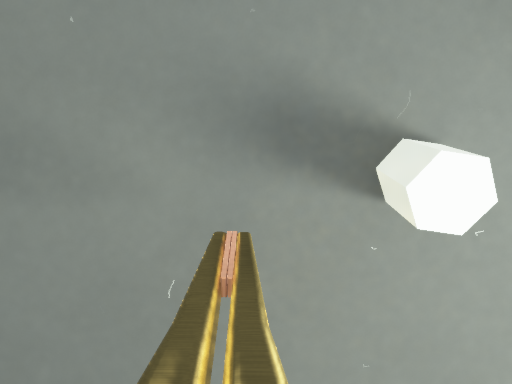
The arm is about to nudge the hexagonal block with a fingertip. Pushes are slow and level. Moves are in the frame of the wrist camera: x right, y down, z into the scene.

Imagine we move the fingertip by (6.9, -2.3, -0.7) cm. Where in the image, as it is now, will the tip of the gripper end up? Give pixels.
(409, 182)

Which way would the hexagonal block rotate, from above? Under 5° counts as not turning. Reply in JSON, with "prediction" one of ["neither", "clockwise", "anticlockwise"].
{"prediction": "clockwise"}

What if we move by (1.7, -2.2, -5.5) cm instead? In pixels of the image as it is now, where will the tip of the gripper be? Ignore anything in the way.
(285, 180)

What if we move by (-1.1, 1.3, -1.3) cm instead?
(199, 278)

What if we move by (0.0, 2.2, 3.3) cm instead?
(237, 273)
